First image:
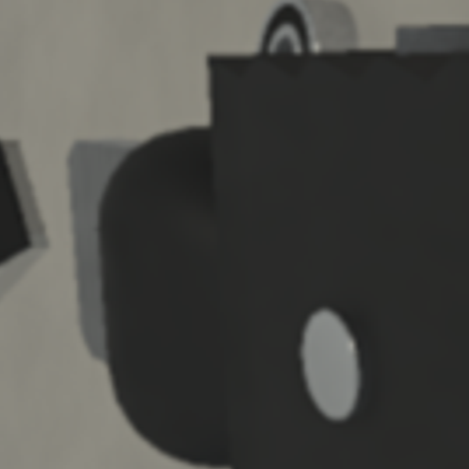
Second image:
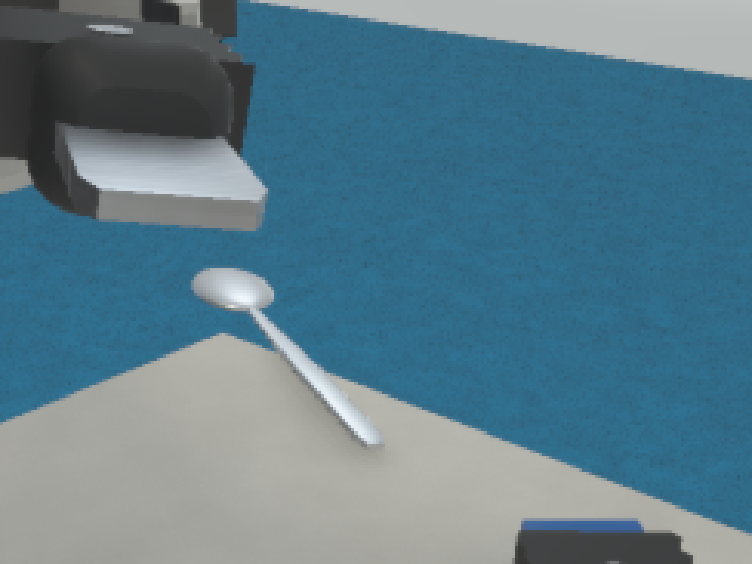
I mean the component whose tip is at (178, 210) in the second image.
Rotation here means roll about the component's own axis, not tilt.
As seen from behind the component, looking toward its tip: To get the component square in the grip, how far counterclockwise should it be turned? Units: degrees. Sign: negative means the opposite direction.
-8

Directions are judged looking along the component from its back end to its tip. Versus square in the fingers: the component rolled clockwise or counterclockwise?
Counterclockwise
